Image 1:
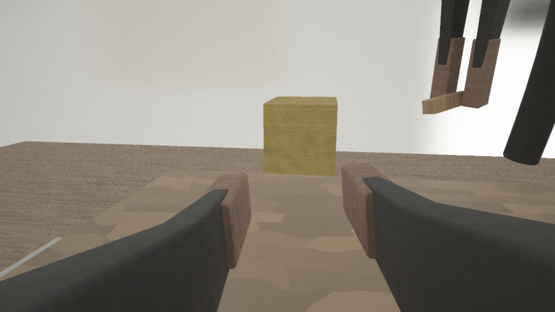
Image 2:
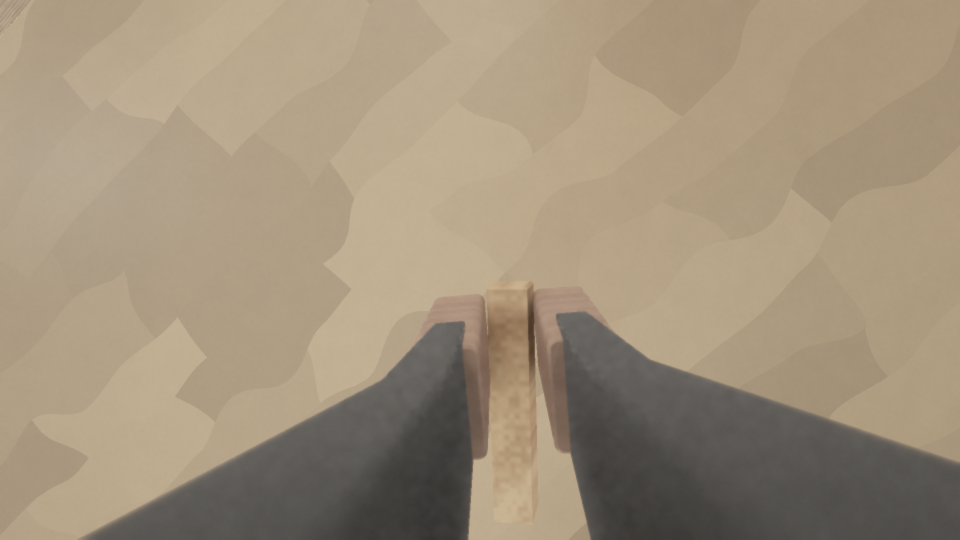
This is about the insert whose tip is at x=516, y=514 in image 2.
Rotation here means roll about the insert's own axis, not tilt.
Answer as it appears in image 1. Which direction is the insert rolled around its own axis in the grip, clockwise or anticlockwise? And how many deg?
12.1° anticlockwise
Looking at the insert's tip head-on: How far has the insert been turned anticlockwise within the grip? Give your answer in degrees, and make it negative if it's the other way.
12.1
